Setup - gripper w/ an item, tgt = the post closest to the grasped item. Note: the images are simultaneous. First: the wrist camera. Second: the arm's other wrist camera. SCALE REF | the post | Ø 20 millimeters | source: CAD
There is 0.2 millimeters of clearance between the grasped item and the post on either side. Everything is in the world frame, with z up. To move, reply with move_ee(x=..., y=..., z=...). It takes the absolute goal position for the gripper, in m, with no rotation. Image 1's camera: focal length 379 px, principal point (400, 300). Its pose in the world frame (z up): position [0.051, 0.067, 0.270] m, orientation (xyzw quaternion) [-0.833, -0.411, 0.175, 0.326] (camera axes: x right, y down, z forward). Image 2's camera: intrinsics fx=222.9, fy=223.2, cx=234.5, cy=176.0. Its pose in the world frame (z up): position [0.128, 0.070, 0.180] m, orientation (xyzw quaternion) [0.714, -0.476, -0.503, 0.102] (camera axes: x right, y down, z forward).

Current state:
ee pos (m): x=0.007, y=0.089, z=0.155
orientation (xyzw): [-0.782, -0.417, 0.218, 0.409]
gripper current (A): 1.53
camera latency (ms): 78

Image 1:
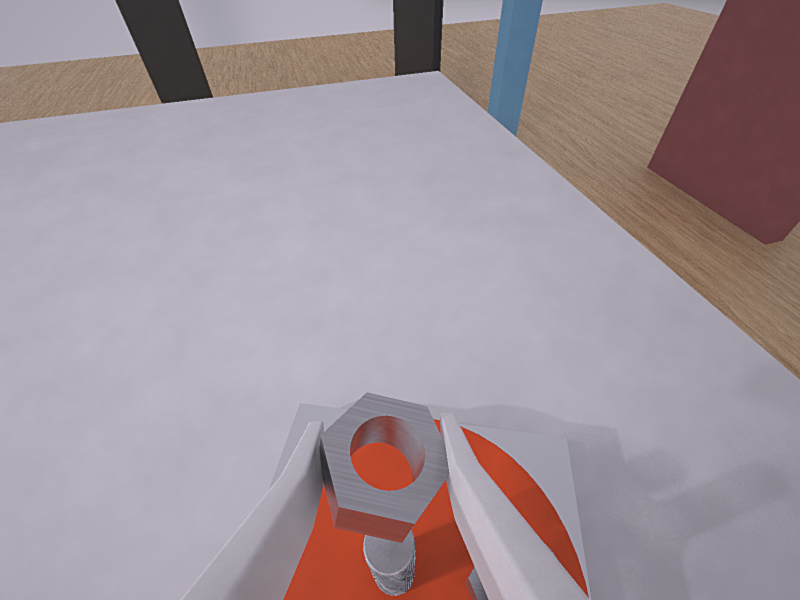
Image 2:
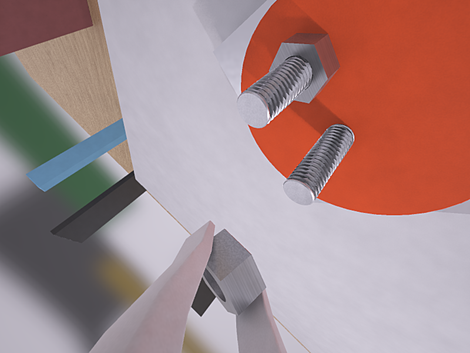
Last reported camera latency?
78 ms

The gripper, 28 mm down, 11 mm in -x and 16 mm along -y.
move_ee(x=-0.004, y=0.073, z=0.127)
